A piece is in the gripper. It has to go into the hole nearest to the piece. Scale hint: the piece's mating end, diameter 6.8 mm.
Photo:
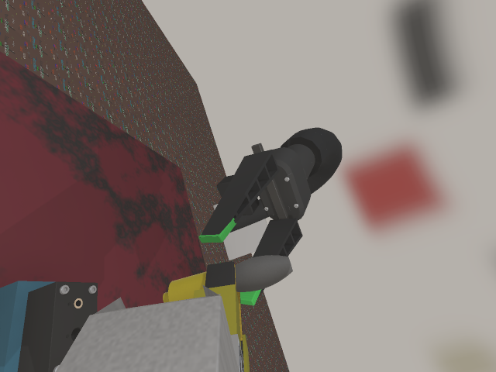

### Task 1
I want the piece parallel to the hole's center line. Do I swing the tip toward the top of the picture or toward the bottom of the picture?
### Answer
Down
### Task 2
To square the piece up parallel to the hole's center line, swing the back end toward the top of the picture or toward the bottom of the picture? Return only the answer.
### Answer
Up
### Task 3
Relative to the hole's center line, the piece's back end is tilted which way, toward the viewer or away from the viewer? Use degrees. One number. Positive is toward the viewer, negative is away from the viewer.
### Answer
-7
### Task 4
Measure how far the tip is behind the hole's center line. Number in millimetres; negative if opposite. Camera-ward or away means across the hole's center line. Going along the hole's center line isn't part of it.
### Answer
+2.4
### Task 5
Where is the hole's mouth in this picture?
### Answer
[77, 334]
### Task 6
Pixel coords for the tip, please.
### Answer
[165, 298]
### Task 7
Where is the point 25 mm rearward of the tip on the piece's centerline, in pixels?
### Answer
[201, 288]
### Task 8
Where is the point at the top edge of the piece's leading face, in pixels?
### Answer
[164, 292]
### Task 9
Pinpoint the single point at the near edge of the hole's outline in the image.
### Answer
[71, 336]
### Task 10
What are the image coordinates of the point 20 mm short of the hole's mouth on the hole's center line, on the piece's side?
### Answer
[102, 325]
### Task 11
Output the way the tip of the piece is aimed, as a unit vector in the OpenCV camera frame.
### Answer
[-0.96, 0.28, 0.05]
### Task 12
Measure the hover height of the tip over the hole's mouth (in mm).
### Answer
66.8
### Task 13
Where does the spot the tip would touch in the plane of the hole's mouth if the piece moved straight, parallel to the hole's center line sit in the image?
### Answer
[79, 327]
